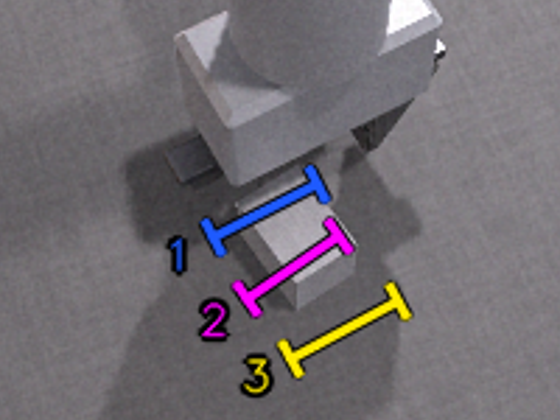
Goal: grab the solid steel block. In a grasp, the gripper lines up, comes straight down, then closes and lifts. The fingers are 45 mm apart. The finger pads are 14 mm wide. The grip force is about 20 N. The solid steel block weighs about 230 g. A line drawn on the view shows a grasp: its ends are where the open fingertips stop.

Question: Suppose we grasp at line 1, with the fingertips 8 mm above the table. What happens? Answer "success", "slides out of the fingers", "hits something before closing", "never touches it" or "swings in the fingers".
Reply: success
